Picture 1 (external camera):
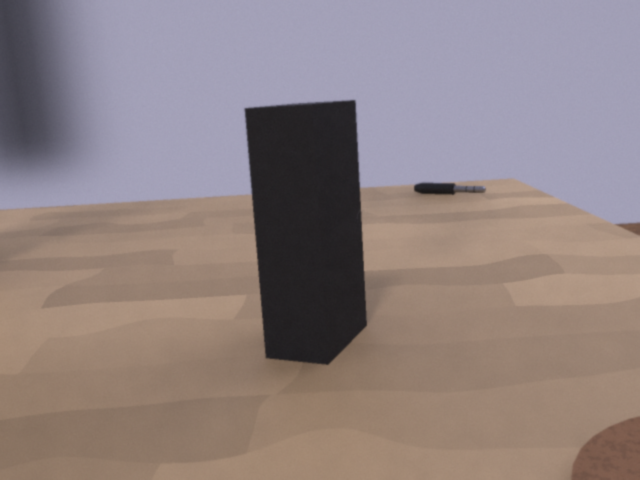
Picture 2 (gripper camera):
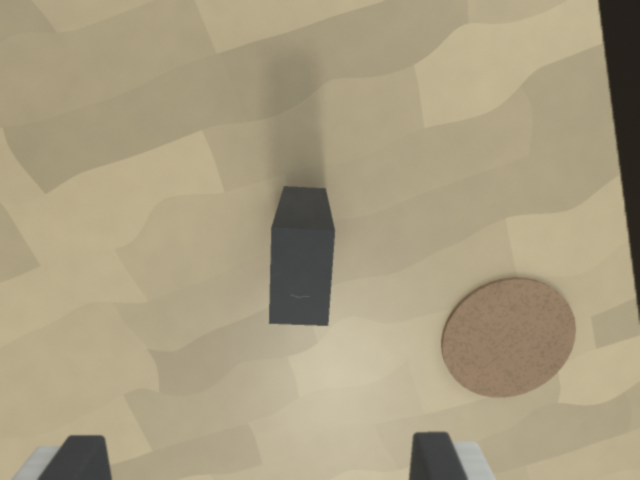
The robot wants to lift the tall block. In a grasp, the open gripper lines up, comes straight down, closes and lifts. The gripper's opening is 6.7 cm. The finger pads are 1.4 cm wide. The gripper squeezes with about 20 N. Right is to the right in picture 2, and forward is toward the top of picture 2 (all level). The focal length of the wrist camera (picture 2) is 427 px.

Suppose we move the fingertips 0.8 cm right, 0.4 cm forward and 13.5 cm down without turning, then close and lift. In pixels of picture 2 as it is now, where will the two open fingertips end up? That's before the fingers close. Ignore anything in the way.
[239, 250] and [367, 250]

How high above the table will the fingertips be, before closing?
5.7 cm

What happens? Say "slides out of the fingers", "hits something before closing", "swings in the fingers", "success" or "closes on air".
success
